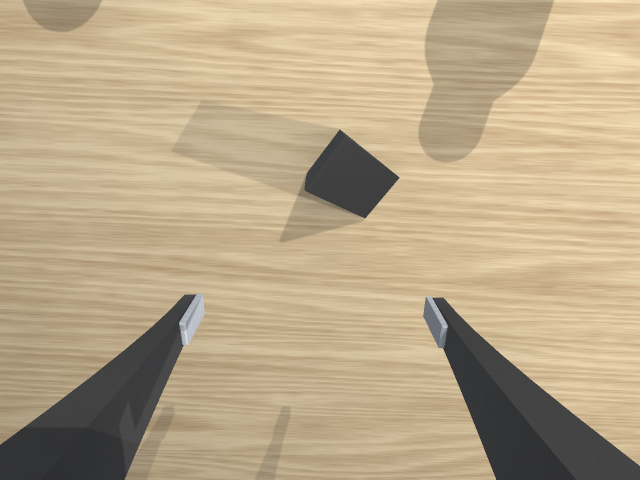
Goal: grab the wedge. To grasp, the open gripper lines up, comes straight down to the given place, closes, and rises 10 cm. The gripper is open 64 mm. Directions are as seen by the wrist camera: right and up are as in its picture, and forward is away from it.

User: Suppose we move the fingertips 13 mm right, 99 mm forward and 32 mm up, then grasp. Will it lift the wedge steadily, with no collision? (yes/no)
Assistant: no

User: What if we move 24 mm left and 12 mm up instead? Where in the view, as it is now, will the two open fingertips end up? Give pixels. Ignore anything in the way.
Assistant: (121, 263) and (342, 266)

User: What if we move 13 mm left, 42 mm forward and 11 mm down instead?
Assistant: (204, 311) and (362, 313)
